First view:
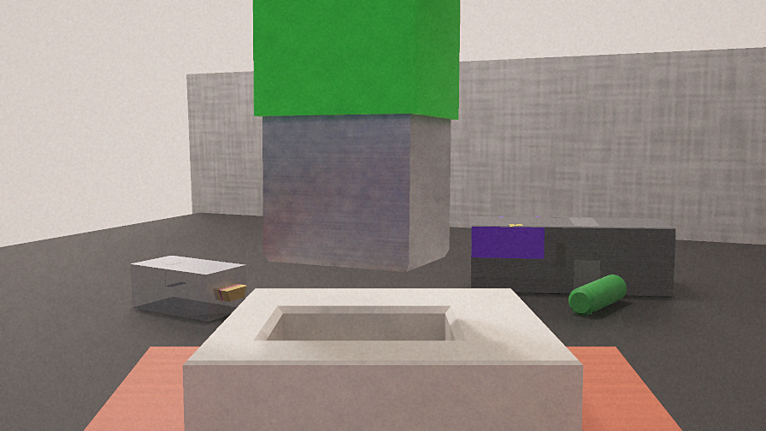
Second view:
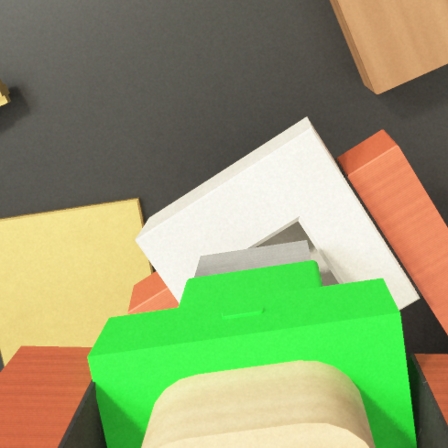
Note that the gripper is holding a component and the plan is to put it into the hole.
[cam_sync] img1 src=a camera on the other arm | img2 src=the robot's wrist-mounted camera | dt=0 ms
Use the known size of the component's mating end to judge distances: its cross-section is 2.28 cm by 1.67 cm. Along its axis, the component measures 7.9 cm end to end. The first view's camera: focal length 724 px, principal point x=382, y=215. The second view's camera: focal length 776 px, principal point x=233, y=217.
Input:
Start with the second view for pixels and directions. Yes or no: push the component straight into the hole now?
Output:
No. Turn the component 24 degrees counterclockwise, as seen from its back end. Move the component 0.3 cm right and 0.4 cm away from the camera. Then slide it straight in.
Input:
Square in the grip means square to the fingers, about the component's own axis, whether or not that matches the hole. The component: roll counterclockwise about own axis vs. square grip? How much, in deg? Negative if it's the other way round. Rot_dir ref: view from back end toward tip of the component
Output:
10
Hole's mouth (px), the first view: x=362, y=321
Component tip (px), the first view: x=358, y=259
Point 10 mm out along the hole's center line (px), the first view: x=362, y=252
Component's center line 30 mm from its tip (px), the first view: x=359, y=55
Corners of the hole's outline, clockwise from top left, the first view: x=282, y=307, x=445, y=307, x=457, y=338, x=262, y=338
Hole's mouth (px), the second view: x=273, y=286
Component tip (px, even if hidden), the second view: x=259, y=283
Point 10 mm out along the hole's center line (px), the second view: x=273, y=301
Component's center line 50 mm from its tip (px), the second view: x=257, y=385
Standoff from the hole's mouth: 0.8 cm
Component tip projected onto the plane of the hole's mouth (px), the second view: x=259, y=271
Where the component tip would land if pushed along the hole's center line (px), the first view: x=359, y=314
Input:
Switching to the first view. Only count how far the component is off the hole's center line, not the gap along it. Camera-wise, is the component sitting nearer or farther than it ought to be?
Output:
farther
